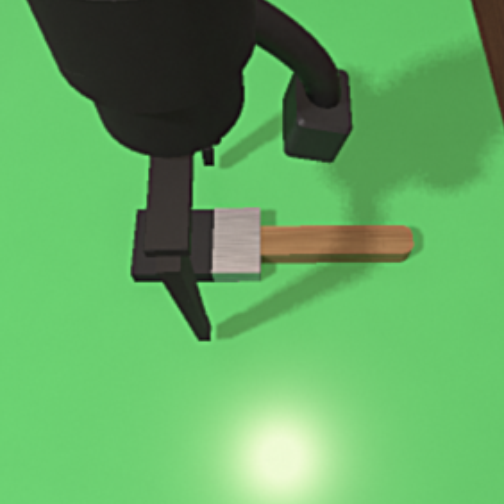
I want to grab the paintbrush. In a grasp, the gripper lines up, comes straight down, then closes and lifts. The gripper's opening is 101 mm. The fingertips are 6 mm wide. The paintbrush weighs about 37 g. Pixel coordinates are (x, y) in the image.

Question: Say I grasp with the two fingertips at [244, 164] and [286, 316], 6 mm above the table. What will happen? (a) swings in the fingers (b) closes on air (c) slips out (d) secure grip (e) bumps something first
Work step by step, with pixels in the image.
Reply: Way in: clear.
The fingers overlap it by 7 mm from their tips.
Width at the pads: 31 mm
Once gripped, the pads press on it about 15° from head-on.
Weight: about 37 g
Center of mass: [252, 244], 9 mm horizontally from the middle of where it's gripped
The pads can hold that.
Answer: d
